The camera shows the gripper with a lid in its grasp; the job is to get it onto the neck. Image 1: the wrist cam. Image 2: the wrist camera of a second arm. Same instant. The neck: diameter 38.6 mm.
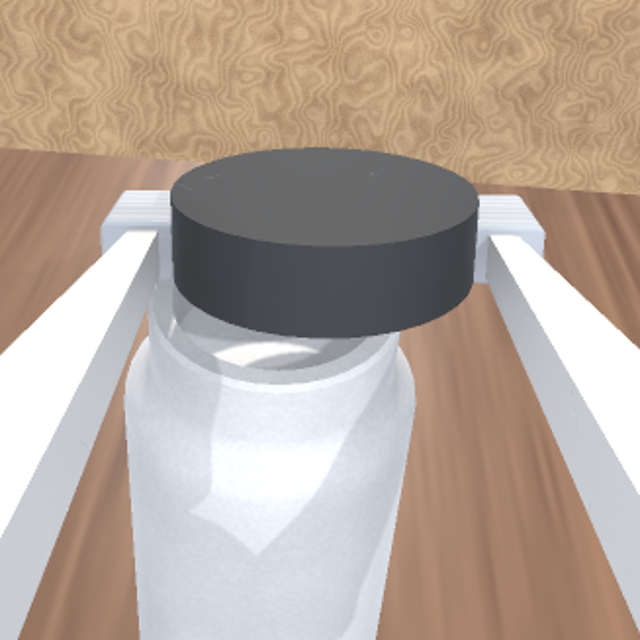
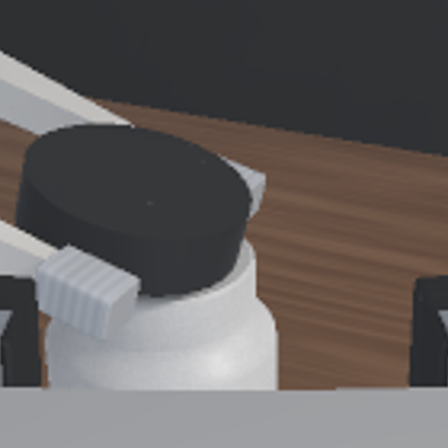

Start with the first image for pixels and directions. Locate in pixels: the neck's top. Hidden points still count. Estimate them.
x=277, y=296
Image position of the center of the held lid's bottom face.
x=323, y=268
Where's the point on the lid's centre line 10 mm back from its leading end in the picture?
x=324, y=203
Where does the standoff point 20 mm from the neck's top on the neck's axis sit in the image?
x=282, y=184
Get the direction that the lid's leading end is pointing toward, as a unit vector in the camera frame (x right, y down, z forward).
[-0.02, 0.96, 0.29]
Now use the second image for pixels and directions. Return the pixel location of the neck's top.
x=156, y=256
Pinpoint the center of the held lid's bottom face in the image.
x=126, y=232
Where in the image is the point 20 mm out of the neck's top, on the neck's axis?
x=152, y=162
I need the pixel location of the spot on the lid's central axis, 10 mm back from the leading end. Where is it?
x=136, y=187
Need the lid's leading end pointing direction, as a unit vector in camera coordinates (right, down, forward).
[-0.22, 0.91, 0.36]
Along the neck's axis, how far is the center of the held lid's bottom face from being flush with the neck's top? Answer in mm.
7.6 mm
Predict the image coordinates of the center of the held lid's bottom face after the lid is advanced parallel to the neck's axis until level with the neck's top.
x=129, y=268
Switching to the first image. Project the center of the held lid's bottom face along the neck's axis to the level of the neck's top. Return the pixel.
x=320, y=309
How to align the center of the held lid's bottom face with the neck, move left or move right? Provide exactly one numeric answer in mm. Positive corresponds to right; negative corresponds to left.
-6.6
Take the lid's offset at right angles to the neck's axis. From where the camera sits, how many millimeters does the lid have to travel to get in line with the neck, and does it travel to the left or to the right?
6.6 mm, to the left
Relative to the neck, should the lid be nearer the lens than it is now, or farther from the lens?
Farther
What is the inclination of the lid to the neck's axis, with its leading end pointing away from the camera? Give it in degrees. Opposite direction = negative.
-14
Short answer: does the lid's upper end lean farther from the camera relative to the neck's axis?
yes
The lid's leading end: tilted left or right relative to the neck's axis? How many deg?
right, 3 degrees
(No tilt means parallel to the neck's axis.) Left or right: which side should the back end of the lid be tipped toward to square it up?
Right
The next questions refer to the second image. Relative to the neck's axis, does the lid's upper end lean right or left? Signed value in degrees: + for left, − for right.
-13
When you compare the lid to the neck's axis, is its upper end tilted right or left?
right
